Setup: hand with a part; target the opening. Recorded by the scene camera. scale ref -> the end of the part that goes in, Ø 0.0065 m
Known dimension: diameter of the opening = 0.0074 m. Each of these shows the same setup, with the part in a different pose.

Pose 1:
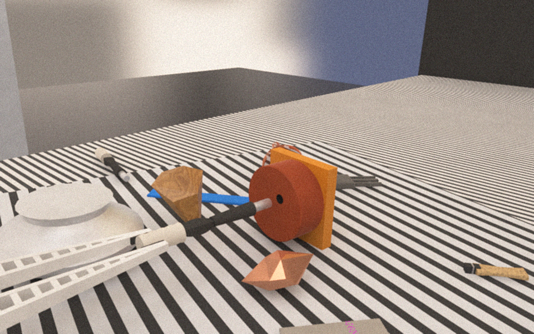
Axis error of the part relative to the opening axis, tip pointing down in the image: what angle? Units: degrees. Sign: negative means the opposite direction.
0.0
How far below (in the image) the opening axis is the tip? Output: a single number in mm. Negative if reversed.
0
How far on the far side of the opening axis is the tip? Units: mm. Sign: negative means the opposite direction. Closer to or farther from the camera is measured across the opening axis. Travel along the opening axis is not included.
0
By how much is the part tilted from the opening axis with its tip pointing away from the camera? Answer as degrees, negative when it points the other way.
0.0
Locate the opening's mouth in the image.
[279, 199]

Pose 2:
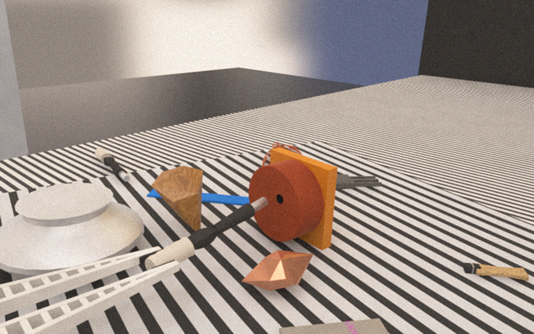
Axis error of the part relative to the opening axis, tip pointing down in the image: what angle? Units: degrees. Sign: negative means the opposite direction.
-9.1
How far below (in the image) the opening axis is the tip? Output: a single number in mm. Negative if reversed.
-2
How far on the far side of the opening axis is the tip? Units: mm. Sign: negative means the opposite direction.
+3
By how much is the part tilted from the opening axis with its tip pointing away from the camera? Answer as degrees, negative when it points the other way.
+4.9
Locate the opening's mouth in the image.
[279, 199]

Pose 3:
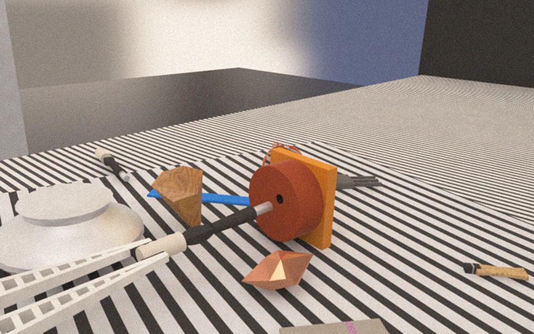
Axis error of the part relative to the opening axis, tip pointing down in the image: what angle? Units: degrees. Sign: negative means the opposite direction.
-2.4
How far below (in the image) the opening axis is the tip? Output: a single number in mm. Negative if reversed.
+2
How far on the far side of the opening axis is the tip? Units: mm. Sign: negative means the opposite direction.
-2
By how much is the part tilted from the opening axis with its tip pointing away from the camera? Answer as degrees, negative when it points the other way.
-1.4
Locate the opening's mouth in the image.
[279, 199]

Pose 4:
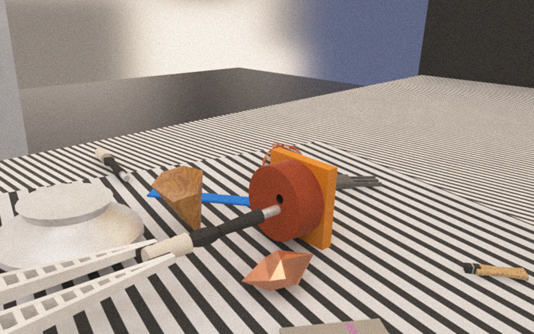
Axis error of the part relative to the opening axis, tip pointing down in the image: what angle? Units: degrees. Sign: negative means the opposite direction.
-0.8
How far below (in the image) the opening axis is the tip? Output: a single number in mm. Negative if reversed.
+6
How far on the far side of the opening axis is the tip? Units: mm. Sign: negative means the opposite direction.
-9
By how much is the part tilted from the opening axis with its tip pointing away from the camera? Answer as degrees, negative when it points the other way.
-1.0
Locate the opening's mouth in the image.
[279, 199]

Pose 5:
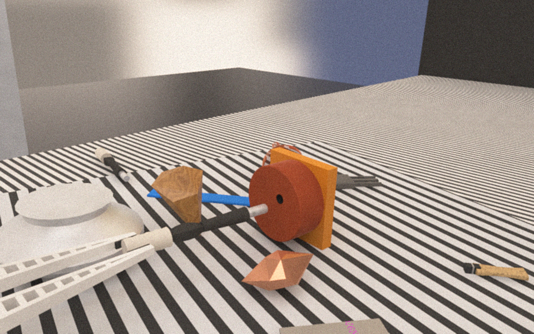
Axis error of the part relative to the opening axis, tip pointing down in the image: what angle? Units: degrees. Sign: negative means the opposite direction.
+2.1
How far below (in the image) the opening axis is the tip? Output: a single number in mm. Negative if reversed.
+3
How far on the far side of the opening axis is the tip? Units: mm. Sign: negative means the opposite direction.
-3
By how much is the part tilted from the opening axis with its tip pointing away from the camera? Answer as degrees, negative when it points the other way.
-5.3
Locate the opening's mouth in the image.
[279, 199]

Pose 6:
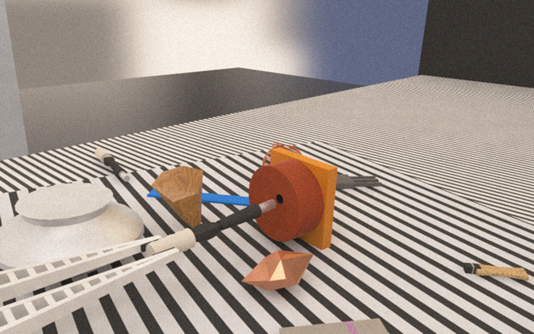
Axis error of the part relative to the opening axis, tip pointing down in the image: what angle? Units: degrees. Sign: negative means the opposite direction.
-2.7
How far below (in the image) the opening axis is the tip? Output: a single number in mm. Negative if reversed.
+2
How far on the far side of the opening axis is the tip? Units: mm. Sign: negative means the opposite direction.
+1
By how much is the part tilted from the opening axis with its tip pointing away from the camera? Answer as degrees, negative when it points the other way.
+1.6
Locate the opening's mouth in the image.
[279, 199]

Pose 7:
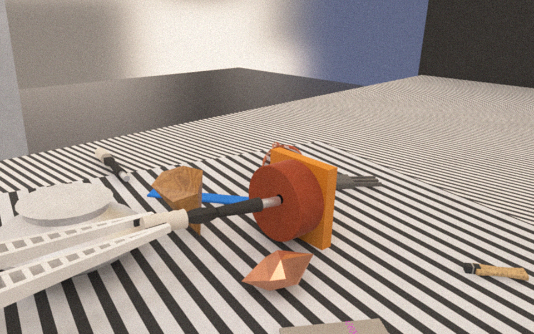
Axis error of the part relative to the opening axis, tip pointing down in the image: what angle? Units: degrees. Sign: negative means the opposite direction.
+6.6
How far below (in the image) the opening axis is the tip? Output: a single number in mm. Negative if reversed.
+1
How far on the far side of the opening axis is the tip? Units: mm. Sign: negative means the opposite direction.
-2
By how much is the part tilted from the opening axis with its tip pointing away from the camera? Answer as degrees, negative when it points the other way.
-6.0
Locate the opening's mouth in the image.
[279, 199]

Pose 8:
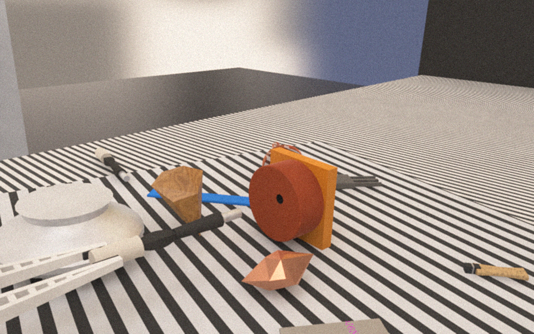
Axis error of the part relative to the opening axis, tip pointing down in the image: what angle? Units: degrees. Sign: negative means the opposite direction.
+0.1
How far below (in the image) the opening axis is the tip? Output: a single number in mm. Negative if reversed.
0
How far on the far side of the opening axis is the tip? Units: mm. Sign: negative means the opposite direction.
0
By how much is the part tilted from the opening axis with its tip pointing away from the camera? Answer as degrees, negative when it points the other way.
-0.1
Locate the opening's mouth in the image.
[279, 199]
